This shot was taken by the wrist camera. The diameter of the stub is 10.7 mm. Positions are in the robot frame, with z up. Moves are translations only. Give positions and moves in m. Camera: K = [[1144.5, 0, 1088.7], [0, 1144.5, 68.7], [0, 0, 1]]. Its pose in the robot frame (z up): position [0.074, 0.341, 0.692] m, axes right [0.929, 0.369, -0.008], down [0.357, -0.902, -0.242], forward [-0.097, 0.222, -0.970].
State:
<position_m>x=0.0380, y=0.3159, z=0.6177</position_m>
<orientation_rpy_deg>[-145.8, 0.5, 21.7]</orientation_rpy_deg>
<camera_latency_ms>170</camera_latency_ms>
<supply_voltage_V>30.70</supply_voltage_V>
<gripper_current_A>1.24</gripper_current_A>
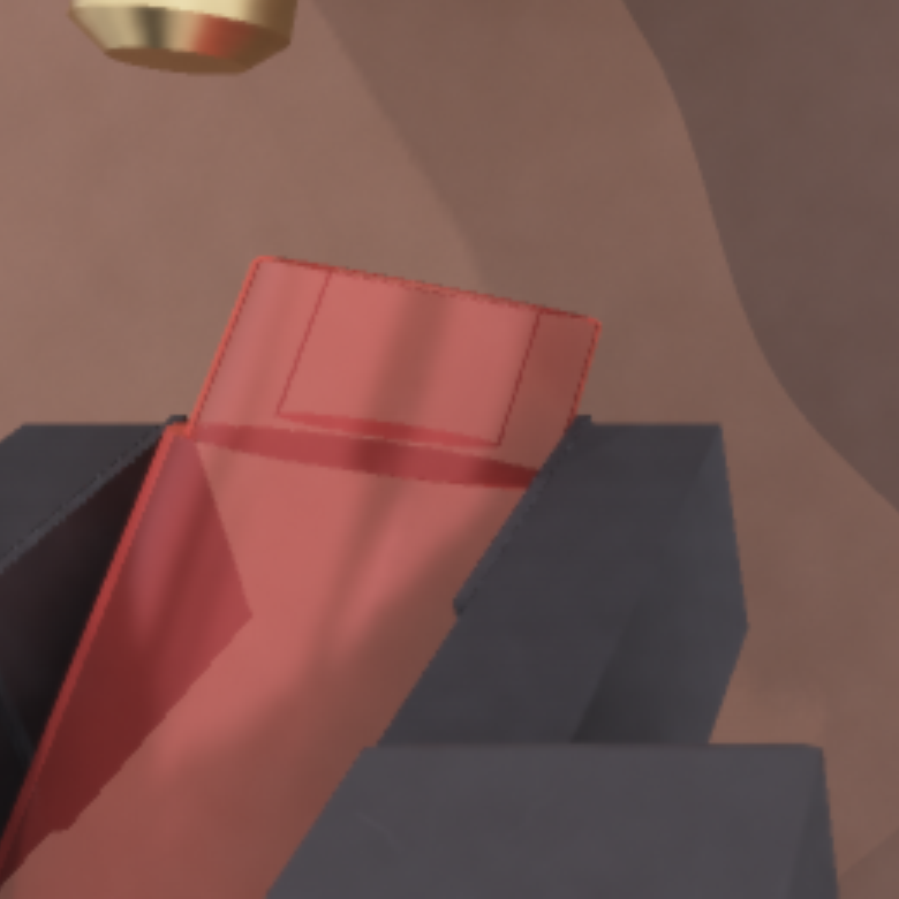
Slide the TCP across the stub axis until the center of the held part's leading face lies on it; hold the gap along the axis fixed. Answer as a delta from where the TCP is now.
x=-0.0148, y=-0.0060, z=0.0027
